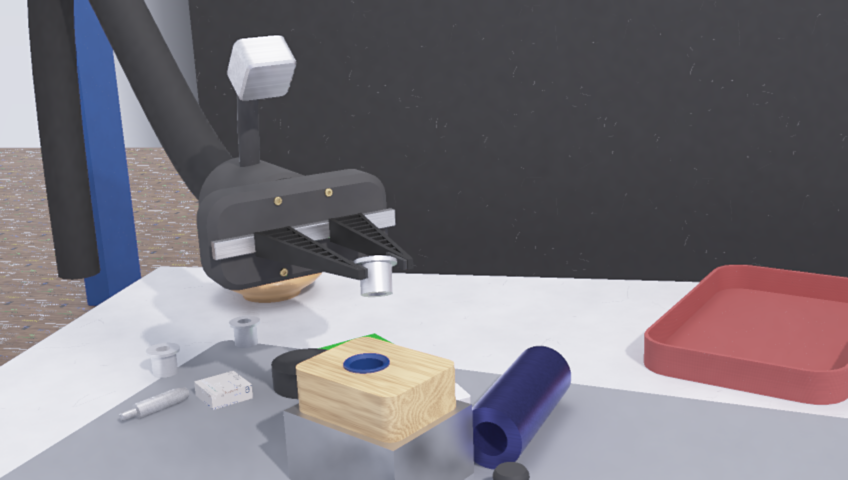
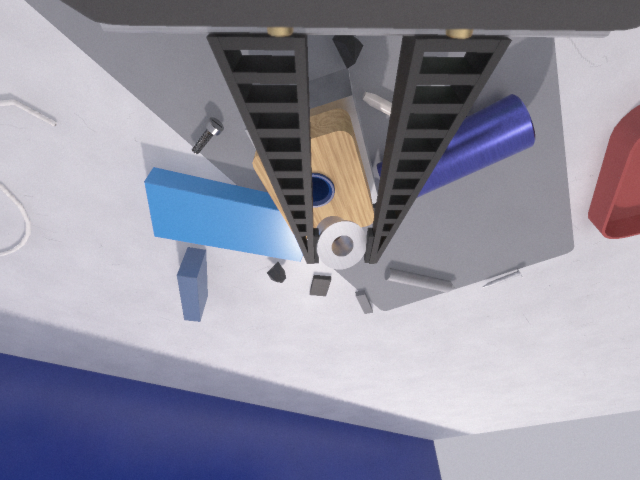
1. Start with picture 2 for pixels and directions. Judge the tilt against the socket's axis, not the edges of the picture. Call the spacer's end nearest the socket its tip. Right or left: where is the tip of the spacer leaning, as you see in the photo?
left
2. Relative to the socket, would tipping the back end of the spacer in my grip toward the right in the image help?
No
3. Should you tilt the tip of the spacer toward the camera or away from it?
toward
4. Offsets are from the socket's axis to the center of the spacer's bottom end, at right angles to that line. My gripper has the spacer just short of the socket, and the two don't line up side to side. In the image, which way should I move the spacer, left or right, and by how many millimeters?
Left, 10.2 mm
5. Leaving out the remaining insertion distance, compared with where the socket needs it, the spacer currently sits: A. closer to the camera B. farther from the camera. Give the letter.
A
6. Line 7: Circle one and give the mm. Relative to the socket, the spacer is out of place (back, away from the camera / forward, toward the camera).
Forward, toward the camera, 2.7 mm
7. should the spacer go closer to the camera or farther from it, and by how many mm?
farther from the camera, 2.7 mm
